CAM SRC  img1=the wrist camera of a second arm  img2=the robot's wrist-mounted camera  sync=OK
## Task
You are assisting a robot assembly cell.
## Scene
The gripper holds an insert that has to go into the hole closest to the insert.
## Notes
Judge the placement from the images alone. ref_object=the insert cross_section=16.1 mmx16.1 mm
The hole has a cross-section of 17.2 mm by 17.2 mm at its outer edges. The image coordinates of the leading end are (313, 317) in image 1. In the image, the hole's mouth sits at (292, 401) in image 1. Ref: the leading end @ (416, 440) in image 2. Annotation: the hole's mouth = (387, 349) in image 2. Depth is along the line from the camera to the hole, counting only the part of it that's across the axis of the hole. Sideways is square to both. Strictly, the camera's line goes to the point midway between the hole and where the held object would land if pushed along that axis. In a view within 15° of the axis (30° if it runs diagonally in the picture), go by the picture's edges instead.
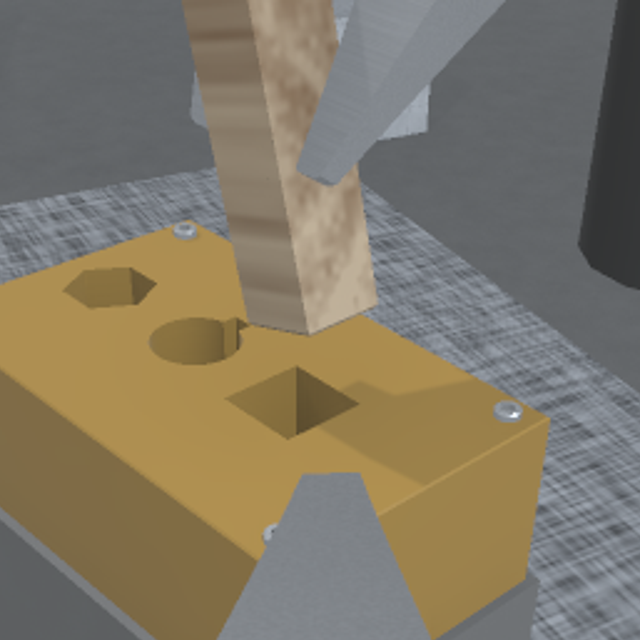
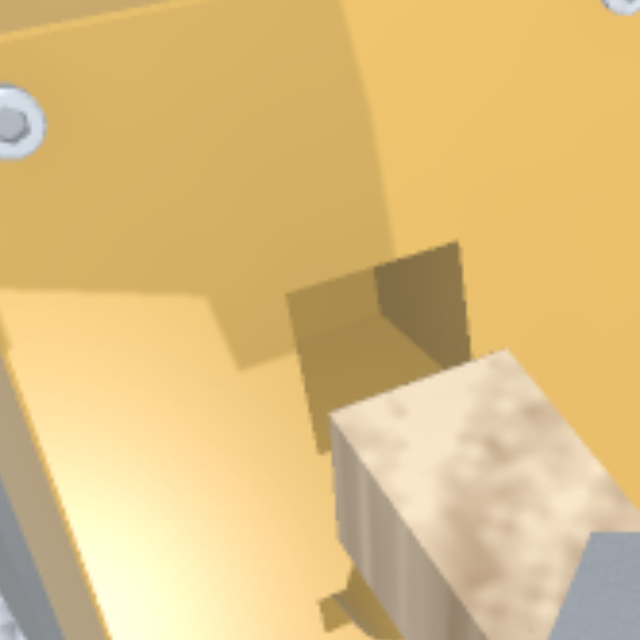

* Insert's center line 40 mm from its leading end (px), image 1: (268, 68)
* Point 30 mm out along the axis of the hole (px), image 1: (291, 242)
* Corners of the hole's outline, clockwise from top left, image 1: (223, 398), (296, 365), (360, 404), (287, 440)
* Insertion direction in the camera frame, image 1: [-0.05, 0.75, 0.66]
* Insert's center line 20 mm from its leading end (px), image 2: (540, 609)
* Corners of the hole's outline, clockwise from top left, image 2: (285, 293), (459, 240), (476, 397), (318, 456)
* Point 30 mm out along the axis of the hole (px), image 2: (562, 507)
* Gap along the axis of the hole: 14.8 mm
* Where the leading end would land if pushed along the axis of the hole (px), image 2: (338, 366)
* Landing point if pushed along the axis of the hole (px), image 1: (313, 391)
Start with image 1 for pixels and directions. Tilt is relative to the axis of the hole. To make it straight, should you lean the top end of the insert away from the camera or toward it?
toward
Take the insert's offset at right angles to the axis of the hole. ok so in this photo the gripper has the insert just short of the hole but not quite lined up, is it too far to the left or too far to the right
too far to the right
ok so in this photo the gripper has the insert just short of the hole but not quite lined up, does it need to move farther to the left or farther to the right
farther to the left
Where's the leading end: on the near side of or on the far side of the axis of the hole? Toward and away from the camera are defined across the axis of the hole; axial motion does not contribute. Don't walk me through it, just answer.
Far side
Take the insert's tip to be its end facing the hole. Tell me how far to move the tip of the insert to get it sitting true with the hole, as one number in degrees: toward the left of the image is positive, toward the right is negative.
10°
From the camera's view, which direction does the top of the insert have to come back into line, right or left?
Right
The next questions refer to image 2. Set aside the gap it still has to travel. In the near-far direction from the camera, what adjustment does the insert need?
Move it farther from the camera.
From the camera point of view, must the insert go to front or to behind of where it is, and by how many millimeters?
To behind, 2.7 mm
